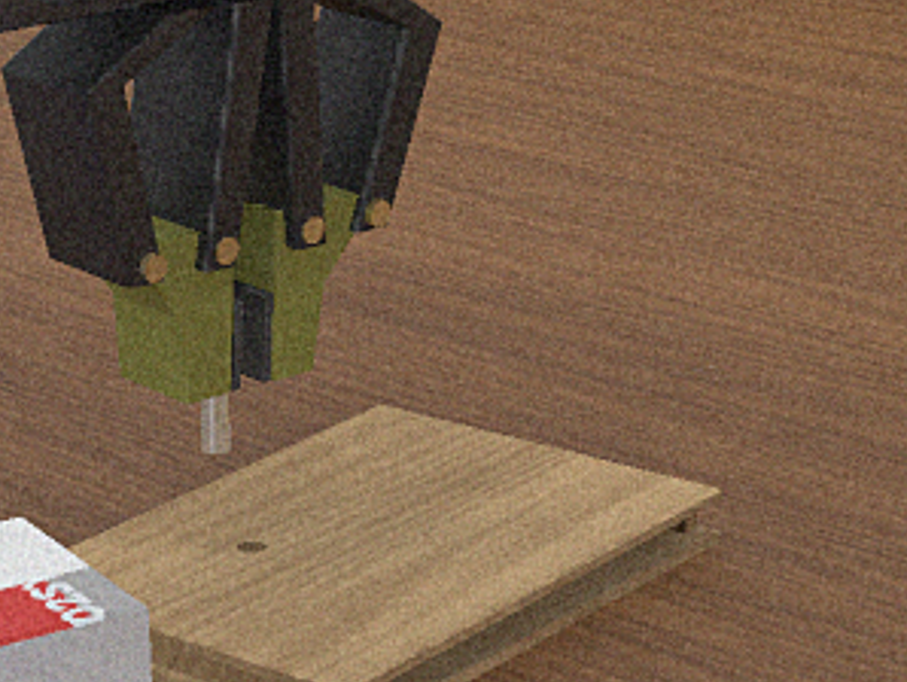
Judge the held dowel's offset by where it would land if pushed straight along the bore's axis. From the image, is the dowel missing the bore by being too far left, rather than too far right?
Yes
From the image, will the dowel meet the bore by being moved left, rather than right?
No
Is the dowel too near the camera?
No
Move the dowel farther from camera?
No
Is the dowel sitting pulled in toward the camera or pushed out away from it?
Pushed out away from the camera, 6.7 mm.
